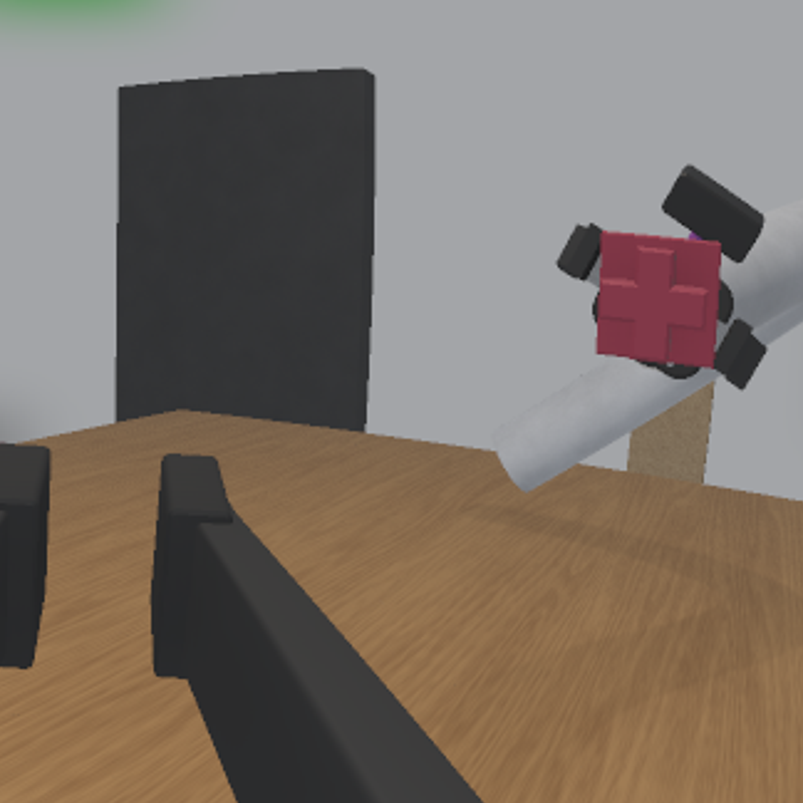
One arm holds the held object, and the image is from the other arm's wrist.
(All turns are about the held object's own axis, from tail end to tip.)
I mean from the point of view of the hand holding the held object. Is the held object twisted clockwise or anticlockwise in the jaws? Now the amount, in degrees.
26° clockwise
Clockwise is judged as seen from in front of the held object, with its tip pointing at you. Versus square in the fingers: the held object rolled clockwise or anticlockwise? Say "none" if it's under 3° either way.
anticlockwise
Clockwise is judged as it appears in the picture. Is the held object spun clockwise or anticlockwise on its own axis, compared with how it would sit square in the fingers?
anticlockwise
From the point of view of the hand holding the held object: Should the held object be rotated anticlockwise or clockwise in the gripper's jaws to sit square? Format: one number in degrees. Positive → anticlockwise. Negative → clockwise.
26
